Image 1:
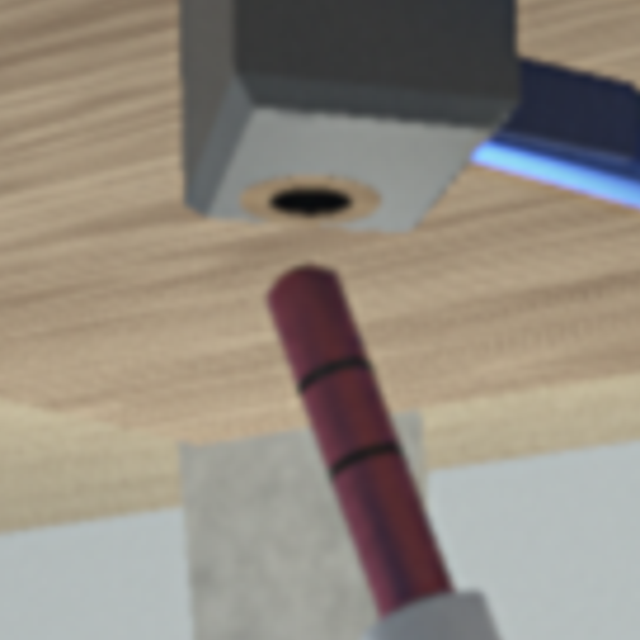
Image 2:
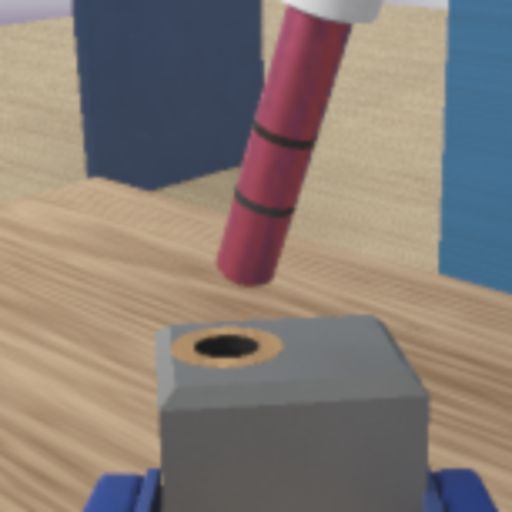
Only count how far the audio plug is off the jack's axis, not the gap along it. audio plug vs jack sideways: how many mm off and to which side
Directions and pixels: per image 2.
1.9 mm, right

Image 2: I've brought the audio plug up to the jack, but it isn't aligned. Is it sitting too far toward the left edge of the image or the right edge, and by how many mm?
The right edge, 1.9 mm

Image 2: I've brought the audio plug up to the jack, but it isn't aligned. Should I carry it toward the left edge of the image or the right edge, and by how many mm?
The left edge, 1.9 mm

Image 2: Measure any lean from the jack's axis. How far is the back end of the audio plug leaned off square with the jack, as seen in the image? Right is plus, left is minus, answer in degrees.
15°

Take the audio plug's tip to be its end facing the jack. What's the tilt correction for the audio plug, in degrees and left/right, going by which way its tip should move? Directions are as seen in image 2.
15° right

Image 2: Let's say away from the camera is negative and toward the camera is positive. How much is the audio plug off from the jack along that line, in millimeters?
-1.8 mm

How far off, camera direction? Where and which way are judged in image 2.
1.8 mm too far from the camera.

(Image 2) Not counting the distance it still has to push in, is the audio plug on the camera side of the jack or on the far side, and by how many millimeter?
On the far side, 1.8 mm.

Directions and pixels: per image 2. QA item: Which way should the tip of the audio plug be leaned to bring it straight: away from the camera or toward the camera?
The tip should be leaned 14° toward the camera.

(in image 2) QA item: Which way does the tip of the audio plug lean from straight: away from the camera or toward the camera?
The tip leans 14° away from the camera.
